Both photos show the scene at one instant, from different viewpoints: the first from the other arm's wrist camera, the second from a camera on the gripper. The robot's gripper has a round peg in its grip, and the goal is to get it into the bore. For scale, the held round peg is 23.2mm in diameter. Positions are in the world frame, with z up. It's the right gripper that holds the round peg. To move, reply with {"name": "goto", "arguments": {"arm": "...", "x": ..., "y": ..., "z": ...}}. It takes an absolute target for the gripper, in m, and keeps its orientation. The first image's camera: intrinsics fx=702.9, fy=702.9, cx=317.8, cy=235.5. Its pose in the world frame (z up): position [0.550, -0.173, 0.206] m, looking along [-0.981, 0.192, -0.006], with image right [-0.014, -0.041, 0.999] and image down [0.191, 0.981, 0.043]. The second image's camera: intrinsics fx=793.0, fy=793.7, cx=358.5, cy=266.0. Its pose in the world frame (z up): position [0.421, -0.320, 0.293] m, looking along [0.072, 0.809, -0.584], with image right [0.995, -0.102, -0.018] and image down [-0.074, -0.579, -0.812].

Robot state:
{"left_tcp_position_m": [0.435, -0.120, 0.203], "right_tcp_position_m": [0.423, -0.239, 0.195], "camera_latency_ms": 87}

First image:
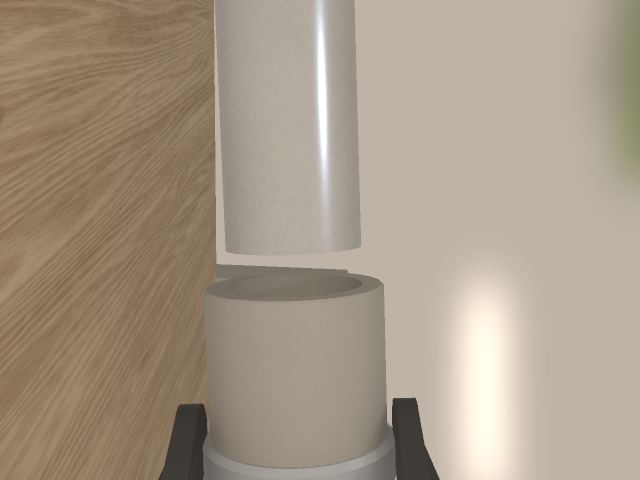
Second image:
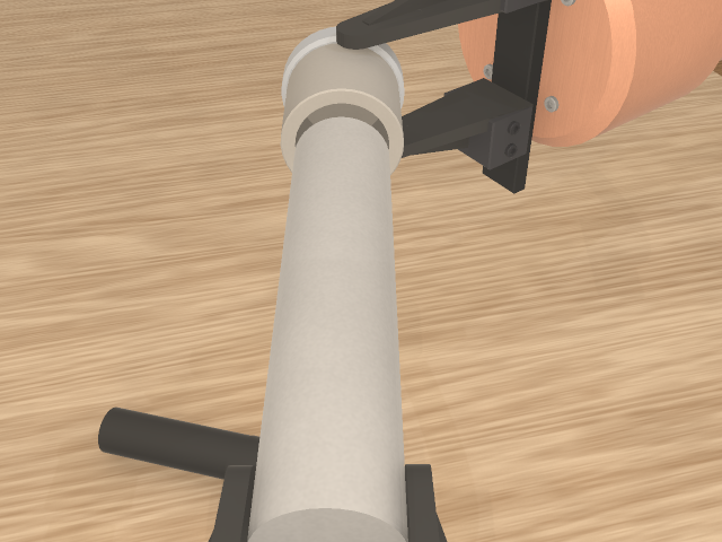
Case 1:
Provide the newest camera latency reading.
87 ms

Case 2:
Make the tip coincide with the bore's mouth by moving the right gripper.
{"name": "goto", "arguments": {"arm": "right", "x": 0.424, "y": -0.233, "z": 0.195}}
